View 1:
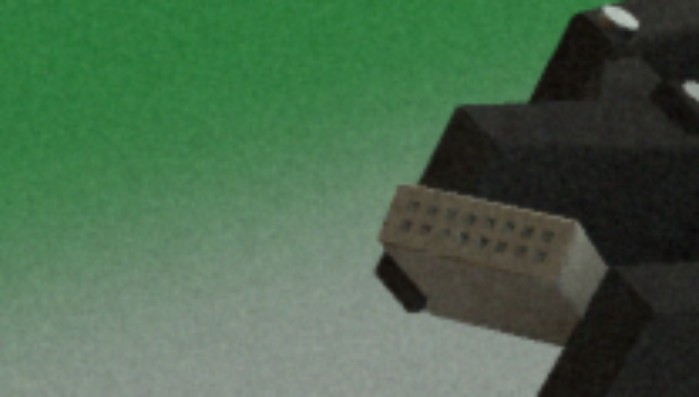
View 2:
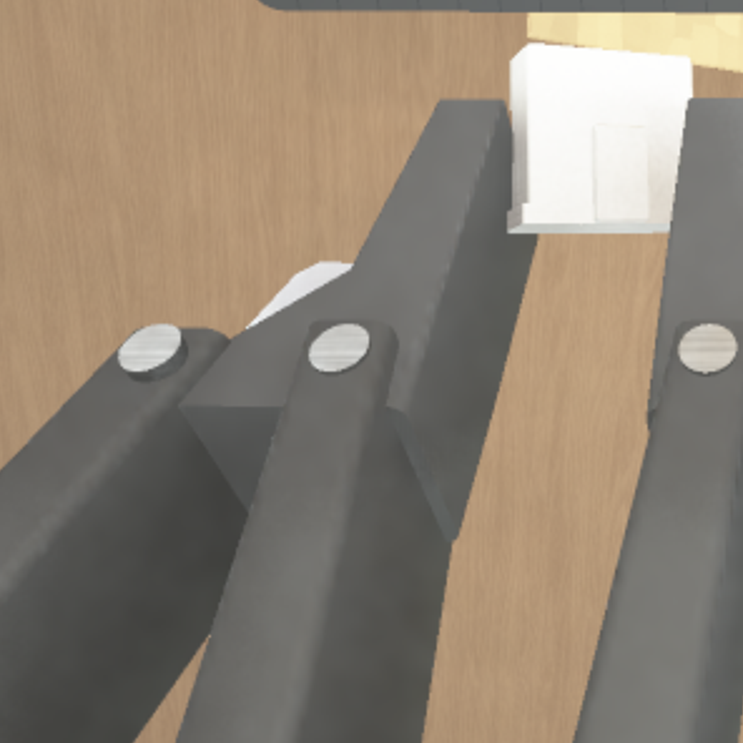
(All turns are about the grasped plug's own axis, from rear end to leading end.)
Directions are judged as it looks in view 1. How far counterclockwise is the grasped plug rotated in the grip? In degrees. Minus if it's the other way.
32
